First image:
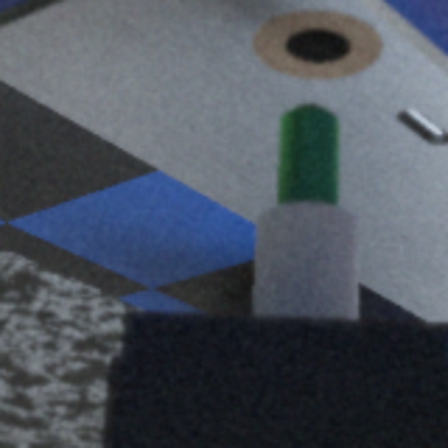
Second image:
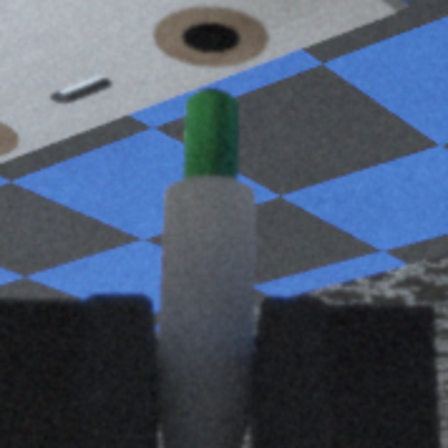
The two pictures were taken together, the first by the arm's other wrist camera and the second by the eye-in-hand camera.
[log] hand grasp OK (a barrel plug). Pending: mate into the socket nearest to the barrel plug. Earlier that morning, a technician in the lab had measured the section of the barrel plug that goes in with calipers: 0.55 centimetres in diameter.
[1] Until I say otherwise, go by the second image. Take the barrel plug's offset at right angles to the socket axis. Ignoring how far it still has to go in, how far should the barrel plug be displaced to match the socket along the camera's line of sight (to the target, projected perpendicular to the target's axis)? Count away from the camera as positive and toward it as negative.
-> +0.7 mm
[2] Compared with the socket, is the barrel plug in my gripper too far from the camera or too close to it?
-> It's too close to the camera.
